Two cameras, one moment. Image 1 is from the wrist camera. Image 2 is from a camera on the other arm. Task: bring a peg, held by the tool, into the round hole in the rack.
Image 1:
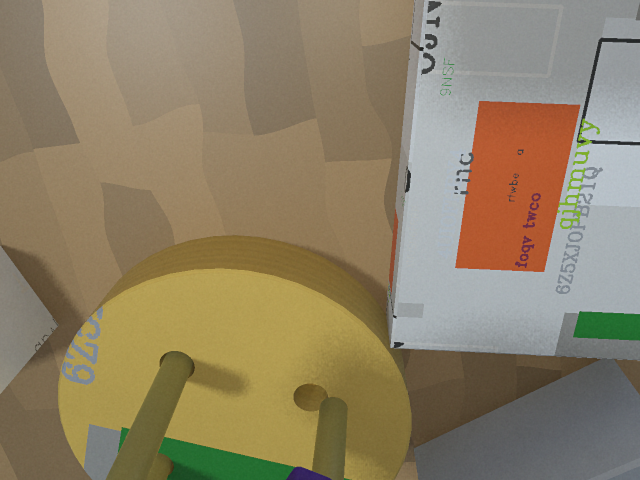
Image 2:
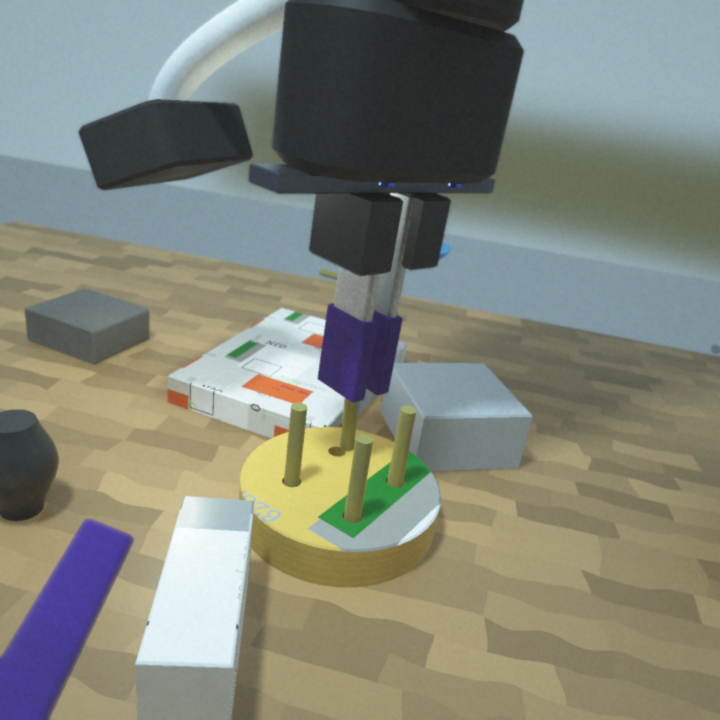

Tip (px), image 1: (333, 408)
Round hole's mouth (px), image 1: (310, 397)
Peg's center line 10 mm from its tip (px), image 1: (330, 441)
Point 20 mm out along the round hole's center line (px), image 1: (304, 469)
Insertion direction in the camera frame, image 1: [0.04, -0.41, 0.91]
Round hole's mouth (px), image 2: (337, 451)
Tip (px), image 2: (347, 447)
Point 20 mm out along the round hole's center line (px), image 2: (342, 410)
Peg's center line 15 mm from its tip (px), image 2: (349, 417)
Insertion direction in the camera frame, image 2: [-0.13, 0.90, 0.42]
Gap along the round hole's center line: 0 mm
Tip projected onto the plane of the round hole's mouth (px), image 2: (346, 447)
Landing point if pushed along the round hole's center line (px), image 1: (333, 407)
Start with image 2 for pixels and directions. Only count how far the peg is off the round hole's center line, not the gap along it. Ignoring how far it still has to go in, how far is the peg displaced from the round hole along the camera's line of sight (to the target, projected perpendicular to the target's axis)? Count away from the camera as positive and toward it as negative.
+4 mm
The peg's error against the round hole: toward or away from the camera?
Away
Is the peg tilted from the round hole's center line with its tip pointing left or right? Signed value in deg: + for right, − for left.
2
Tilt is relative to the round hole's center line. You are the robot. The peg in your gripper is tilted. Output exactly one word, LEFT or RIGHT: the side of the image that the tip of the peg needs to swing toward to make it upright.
LEFT
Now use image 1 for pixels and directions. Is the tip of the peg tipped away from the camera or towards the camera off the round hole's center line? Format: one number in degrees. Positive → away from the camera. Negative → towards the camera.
1
